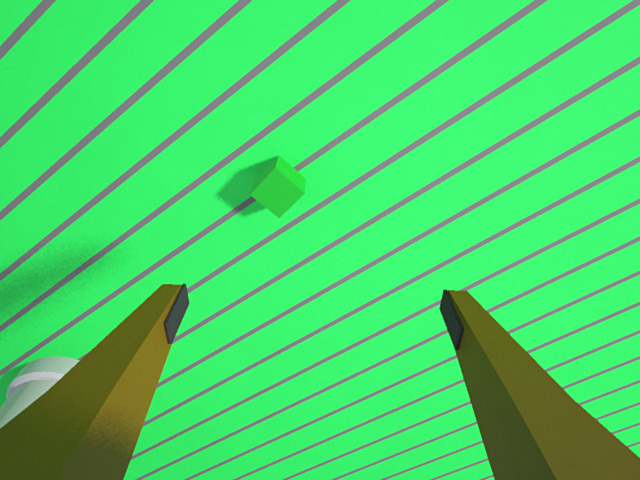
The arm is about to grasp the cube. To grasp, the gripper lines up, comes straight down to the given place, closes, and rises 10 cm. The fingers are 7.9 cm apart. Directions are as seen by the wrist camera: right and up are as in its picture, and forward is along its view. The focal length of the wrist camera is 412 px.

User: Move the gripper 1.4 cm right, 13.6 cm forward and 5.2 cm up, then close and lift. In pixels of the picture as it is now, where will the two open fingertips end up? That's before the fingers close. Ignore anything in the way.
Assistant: (277, 184) and (400, 187)

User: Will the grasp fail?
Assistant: Yes

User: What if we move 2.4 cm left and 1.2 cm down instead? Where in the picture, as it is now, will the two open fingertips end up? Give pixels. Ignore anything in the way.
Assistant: (111, 330) and (364, 335)

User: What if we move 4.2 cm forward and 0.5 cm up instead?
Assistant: (220, 268) and (411, 272)

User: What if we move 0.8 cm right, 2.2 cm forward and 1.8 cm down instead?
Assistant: (230, 334) and (446, 338)

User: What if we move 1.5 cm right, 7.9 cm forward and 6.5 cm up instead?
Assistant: (267, 145) and (423, 148)
